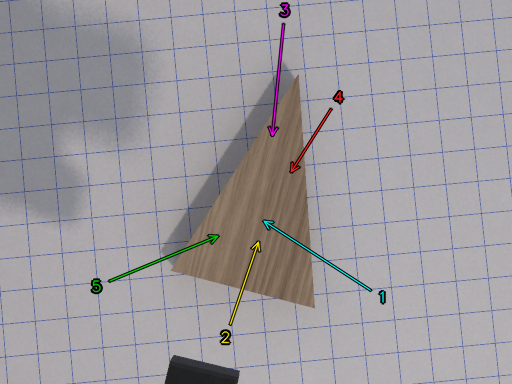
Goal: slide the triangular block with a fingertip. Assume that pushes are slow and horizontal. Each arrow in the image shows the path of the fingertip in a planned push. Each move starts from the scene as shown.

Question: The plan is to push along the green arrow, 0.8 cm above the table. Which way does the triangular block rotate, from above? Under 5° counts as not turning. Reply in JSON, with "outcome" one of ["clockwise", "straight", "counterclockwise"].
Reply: {"outcome": "counterclockwise"}

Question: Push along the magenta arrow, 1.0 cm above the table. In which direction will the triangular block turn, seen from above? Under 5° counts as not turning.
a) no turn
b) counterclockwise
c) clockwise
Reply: c

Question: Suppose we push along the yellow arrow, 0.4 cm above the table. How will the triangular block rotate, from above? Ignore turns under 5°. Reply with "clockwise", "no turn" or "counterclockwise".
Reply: no turn
